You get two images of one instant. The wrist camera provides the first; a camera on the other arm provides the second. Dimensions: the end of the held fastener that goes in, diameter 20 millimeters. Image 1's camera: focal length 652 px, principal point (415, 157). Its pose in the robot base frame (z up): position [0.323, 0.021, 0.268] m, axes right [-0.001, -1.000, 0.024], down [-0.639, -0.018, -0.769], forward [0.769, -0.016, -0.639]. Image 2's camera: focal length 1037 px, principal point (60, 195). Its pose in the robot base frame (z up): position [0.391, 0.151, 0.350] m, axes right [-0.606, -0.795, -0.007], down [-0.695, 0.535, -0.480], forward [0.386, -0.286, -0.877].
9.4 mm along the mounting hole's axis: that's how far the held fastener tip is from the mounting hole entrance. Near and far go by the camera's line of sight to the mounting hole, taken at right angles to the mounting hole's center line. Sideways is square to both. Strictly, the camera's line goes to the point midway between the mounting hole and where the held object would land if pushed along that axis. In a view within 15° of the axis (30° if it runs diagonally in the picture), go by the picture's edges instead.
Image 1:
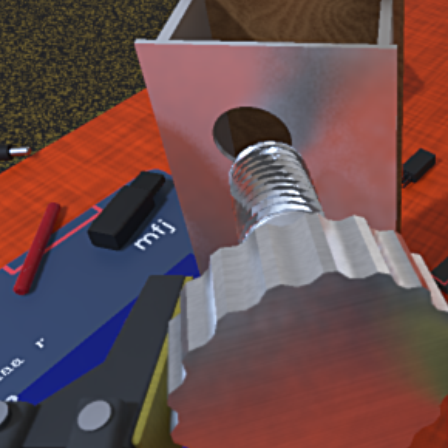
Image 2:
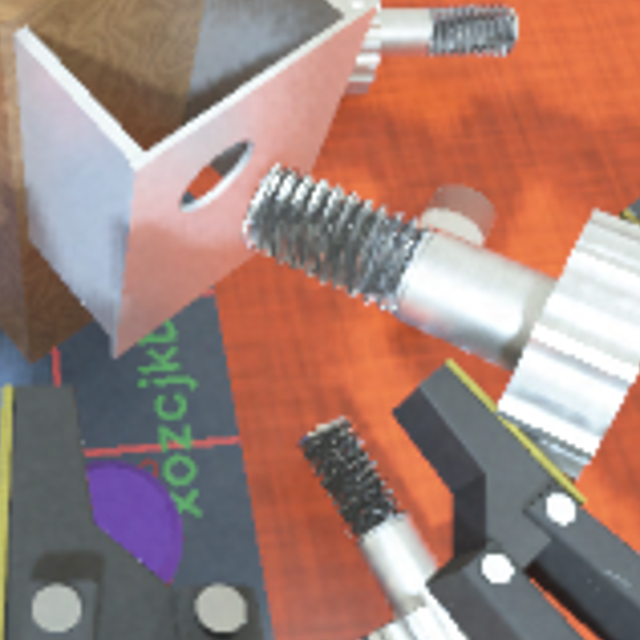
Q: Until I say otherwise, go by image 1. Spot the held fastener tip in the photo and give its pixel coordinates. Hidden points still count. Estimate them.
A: (268, 174)

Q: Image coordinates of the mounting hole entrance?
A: (252, 138)

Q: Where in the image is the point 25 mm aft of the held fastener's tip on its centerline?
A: (282, 228)

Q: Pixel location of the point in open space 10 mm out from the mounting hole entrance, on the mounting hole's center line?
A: (244, 163)

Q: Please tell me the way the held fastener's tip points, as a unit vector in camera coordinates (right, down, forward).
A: [-0.31, -0.46, 0.83]

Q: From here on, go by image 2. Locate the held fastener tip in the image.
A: (263, 204)

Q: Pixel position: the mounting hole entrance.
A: (216, 176)

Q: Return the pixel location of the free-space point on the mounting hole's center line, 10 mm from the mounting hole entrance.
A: (249, 210)

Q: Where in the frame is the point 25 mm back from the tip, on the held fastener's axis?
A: (375, 254)

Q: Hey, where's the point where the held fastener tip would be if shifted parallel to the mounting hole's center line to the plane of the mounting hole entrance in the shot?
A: (233, 173)

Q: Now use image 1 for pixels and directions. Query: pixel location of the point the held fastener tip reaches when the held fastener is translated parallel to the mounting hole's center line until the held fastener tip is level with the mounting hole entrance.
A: (274, 151)

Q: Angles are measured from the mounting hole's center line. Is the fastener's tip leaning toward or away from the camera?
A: It's leaning away from the camera.

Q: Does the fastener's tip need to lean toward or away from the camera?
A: It needs to lean toward the camera.

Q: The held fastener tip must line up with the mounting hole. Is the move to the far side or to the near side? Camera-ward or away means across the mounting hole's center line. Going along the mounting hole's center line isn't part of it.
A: Near side

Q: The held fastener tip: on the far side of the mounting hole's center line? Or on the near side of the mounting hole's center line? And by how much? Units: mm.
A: 2.2 mm to the far side

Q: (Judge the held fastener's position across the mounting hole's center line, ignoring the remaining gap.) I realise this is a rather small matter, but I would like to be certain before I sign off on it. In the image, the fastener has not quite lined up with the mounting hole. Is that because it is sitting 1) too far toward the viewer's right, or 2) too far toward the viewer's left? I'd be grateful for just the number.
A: 1

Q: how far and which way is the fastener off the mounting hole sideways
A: 6.3 mm right

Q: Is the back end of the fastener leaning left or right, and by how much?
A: Right, 13°

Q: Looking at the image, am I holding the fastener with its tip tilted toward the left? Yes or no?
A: Yes
